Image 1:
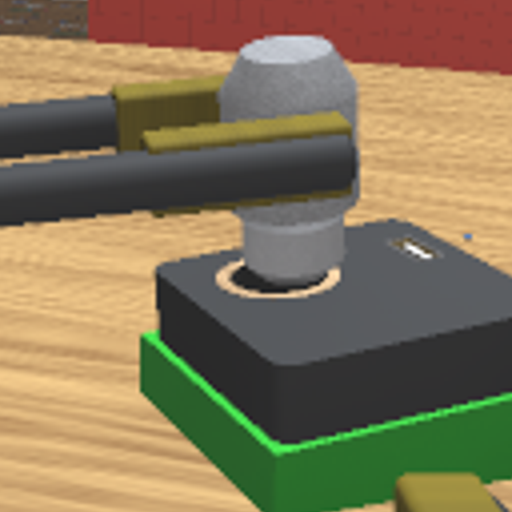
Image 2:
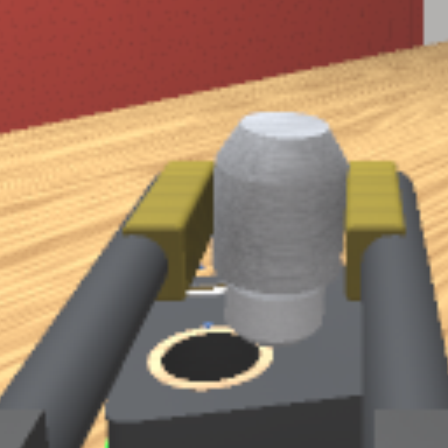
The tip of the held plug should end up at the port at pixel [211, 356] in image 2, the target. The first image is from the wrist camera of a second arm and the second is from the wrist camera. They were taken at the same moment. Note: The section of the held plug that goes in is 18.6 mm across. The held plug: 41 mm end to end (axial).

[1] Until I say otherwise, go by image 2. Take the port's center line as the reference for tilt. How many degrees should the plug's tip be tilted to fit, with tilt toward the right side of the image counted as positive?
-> 4°
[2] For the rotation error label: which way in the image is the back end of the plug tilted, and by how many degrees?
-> Right, 4°
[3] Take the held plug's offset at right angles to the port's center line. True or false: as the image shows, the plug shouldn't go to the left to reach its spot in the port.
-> False
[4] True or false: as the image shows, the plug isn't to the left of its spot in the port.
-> True
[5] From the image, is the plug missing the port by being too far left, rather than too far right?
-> No
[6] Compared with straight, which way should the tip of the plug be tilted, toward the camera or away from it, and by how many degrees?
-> Toward the camera, 3°
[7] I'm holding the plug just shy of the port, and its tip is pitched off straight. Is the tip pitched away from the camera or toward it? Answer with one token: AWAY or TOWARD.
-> AWAY
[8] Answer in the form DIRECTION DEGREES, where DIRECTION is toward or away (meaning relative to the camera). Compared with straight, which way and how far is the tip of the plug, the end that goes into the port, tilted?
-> away 3
